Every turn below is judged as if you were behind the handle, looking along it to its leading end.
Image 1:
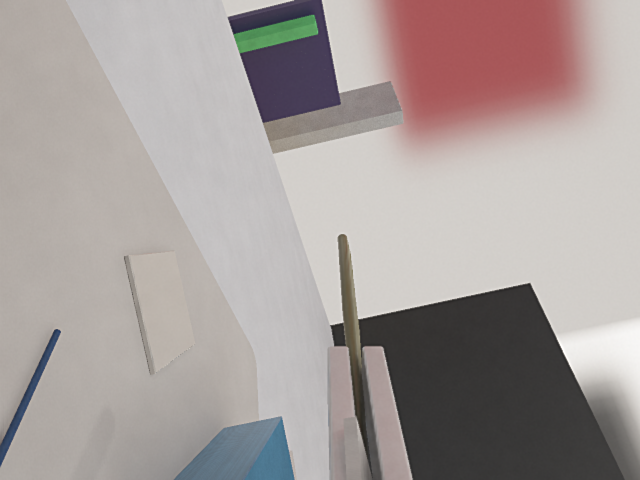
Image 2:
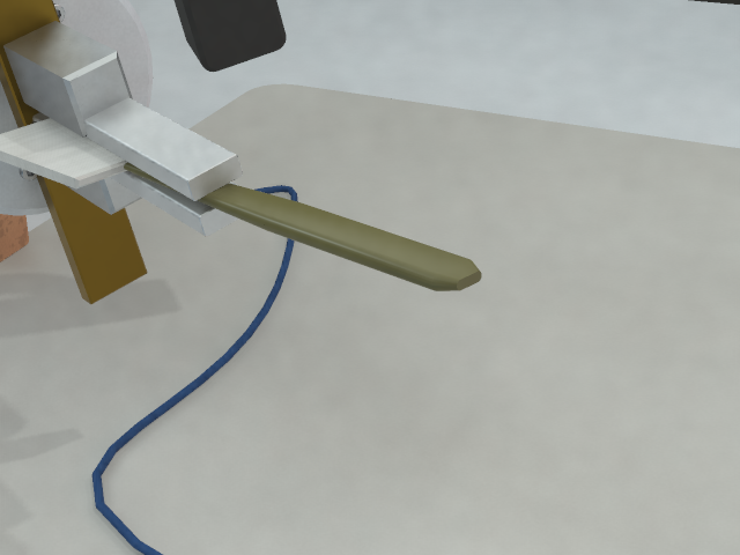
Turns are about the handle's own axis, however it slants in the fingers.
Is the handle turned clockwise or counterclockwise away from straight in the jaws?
counterclockwise

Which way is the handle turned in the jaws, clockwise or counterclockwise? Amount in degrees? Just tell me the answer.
13 degrees counterclockwise
